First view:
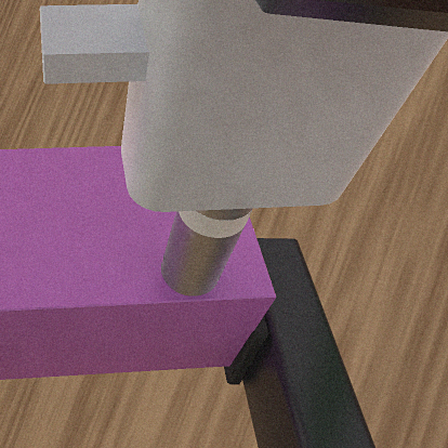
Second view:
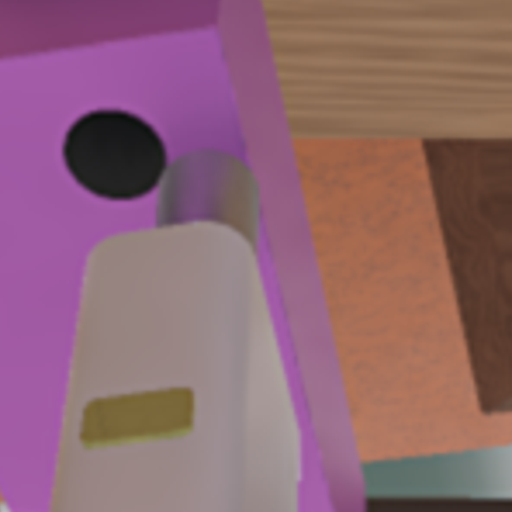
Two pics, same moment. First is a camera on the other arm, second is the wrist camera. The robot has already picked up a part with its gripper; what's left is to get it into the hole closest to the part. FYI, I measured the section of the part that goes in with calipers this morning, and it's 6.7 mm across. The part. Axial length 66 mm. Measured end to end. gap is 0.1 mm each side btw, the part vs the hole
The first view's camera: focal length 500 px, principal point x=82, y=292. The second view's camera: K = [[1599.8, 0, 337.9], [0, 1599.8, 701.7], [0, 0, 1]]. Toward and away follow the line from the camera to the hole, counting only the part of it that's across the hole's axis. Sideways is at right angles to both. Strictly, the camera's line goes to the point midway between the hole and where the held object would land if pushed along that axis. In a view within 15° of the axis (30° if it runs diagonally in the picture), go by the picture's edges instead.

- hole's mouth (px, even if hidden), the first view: x=197, y=240
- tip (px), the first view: x=189, y=272
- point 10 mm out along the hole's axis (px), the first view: x=217, y=183
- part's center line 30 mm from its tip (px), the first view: x=285, y=17
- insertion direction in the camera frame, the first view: [-0.03, 0.54, 0.84]
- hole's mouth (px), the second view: x=115, y=156
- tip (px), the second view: x=209, y=192
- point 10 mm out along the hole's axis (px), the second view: x=98, y=247
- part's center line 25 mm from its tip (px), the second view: x=190, y=451
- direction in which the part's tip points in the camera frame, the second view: [-0.01, -0.79, 0.62]
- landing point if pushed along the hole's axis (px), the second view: x=211, y=176
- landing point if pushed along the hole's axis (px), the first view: x=186, y=280
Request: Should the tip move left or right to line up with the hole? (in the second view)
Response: left
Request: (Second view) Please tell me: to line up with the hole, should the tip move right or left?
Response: left
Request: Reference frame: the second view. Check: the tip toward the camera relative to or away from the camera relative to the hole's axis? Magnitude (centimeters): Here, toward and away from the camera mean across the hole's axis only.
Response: away, 0.01 cm
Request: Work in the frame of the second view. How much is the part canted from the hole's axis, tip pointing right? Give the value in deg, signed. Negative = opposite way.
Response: -1.3
